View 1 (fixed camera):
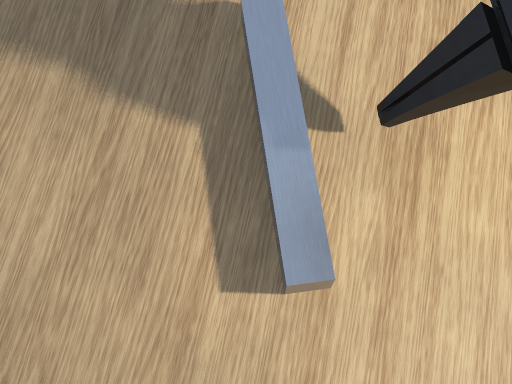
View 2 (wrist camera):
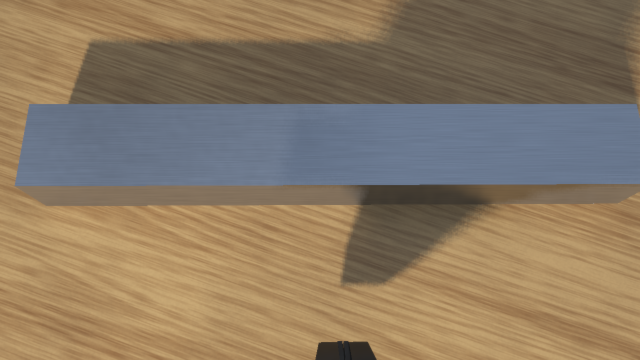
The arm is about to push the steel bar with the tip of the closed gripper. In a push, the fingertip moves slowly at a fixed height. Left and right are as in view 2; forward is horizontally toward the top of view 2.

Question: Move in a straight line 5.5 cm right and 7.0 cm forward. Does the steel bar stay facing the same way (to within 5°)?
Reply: No.

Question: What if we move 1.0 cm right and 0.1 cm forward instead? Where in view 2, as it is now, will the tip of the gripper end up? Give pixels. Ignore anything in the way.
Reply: (377, 344)
